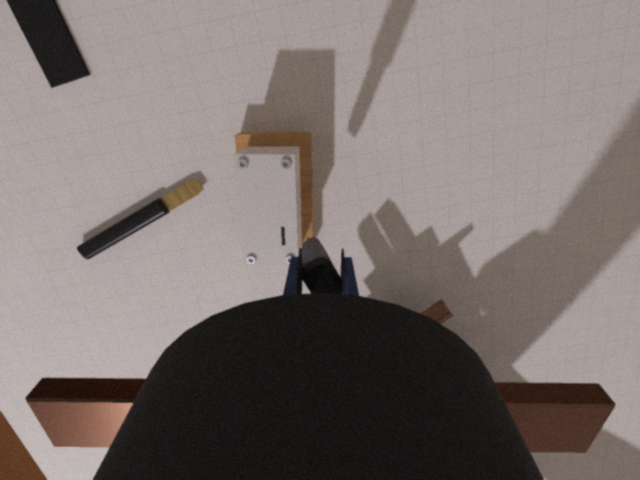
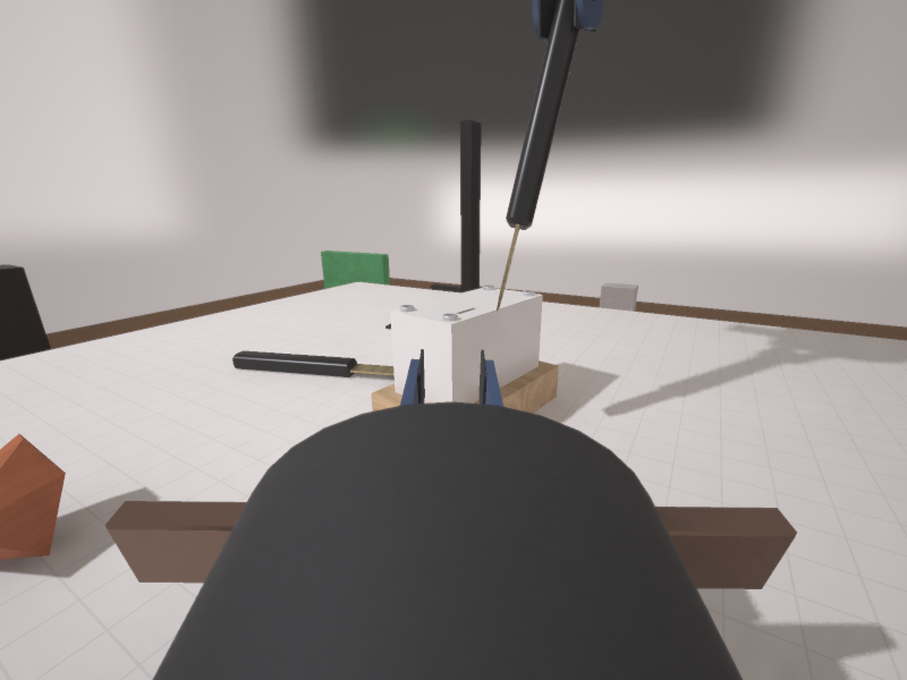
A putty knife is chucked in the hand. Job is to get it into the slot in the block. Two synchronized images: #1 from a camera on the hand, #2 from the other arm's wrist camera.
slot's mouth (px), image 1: [283, 236]
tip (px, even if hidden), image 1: [312, 244]
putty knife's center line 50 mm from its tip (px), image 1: [314, 252]
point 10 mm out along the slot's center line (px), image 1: [281, 241]
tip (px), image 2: [497, 310]
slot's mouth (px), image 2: [467, 310]
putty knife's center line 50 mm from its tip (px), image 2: [526, 190]
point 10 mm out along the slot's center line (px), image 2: [467, 289]
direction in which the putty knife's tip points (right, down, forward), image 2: [-0.22, 0.96, 0.15]
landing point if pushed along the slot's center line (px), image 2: [497, 319]
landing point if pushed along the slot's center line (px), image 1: [312, 242]
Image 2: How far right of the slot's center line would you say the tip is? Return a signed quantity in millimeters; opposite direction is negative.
13
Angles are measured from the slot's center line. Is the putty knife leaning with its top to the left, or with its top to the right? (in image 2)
Top to the right
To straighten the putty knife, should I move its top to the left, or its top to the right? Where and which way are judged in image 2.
Top to the left
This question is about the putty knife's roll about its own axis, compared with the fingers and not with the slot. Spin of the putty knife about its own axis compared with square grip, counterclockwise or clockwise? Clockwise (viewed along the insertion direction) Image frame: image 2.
counterclockwise
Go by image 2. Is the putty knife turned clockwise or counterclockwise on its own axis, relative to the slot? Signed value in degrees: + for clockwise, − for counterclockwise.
-31
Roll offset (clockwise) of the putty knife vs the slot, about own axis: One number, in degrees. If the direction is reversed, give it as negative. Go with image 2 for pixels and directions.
-31
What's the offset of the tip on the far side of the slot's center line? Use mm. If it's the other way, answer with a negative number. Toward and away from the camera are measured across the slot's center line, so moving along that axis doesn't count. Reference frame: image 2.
-15
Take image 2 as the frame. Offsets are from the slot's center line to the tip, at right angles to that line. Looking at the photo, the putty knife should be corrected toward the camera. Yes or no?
No
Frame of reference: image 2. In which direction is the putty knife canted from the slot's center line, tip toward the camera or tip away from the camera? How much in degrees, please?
toward, 11 degrees
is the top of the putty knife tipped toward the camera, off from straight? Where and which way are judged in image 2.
no
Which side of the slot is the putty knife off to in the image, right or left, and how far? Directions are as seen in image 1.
Right, 20 mm
